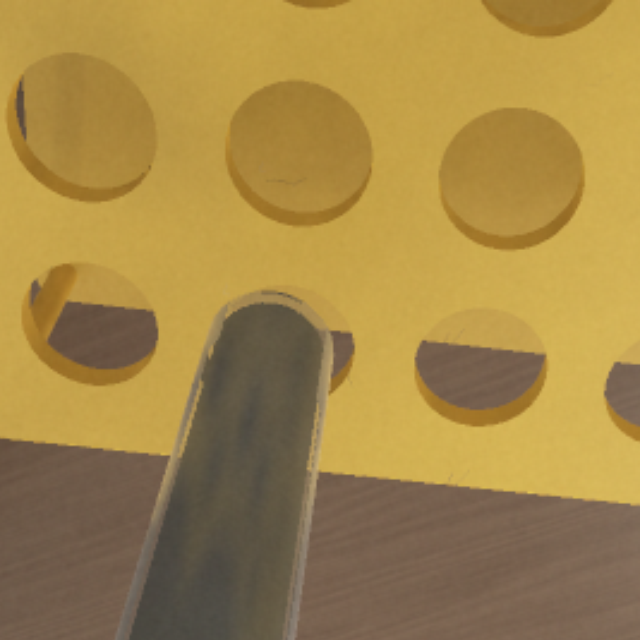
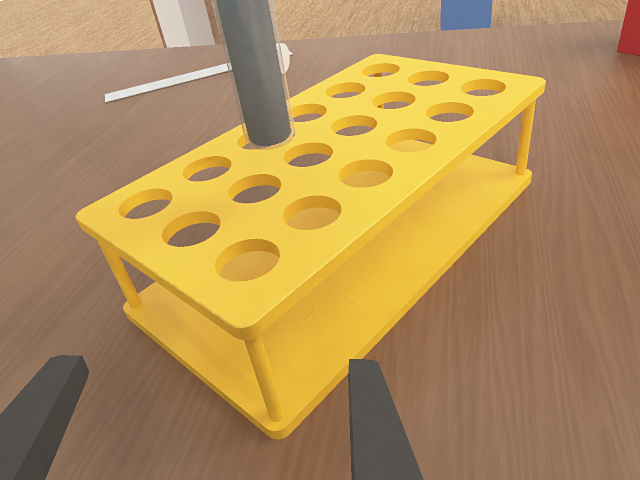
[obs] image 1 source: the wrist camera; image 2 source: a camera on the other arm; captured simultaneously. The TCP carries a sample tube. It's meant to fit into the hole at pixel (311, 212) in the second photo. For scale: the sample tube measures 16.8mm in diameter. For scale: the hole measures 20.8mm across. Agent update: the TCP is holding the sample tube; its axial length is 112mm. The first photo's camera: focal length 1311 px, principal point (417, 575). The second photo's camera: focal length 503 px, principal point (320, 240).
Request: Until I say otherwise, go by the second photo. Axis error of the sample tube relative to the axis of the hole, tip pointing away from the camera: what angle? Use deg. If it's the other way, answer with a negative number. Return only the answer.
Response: 0
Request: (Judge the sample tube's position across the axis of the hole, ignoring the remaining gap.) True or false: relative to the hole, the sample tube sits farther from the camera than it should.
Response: True
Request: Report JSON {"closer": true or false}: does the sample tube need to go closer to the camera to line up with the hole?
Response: {"closer": true}
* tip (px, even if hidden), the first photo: (271, 345)
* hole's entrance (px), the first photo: (287, 347)
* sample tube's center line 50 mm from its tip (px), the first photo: (220, 576)
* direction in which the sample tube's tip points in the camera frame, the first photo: [0.01, -0.61, 0.79]
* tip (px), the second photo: (270, 138)
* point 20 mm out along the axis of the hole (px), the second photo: (303, 161)
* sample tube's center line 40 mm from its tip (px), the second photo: (244, 11)
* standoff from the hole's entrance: 25.0 mm
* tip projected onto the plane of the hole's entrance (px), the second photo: (283, 201)
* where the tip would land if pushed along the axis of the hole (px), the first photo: (288, 266)
